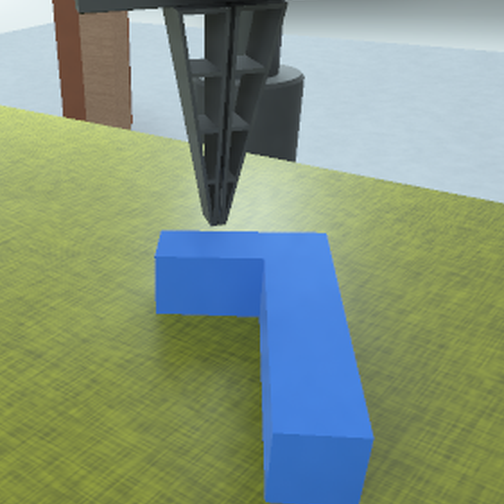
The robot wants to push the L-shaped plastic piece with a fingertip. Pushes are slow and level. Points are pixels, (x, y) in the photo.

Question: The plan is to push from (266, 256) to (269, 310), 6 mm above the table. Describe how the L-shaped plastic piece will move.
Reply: It slides along with almost no turn.
